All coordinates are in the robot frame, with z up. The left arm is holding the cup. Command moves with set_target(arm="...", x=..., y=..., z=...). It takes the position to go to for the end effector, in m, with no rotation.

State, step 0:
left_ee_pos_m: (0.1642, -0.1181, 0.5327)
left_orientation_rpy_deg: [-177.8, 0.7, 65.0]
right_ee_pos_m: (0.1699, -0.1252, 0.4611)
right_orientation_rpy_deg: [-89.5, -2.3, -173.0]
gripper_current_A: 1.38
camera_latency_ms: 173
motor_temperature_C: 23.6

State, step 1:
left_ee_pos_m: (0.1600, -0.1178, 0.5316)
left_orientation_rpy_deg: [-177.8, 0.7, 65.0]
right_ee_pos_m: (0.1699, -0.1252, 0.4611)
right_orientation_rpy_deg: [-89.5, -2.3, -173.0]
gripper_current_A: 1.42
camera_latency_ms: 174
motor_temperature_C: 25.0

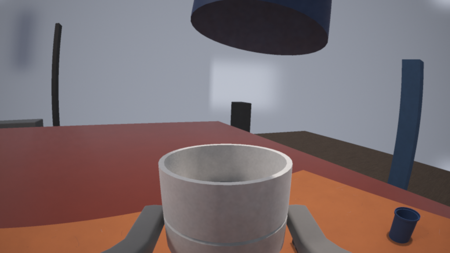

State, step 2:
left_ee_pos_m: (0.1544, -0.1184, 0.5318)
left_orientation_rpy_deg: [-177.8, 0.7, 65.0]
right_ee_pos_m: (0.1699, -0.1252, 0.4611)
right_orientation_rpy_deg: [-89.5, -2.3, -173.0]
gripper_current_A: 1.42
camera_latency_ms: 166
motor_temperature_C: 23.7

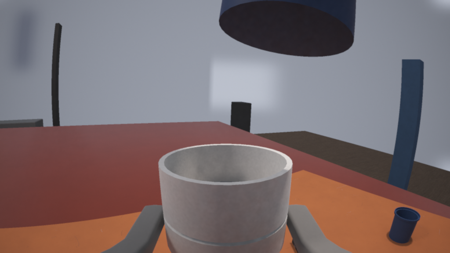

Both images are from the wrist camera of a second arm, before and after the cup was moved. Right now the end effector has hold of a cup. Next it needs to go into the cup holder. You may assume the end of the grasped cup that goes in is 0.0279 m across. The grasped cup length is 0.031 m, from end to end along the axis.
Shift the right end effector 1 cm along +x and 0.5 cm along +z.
set_target(arm="right", x=0.1799, y=-0.1252, z=0.4661)
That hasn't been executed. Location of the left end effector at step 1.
(0.1600, -0.1178, 0.5316)
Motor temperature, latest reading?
23.7 C
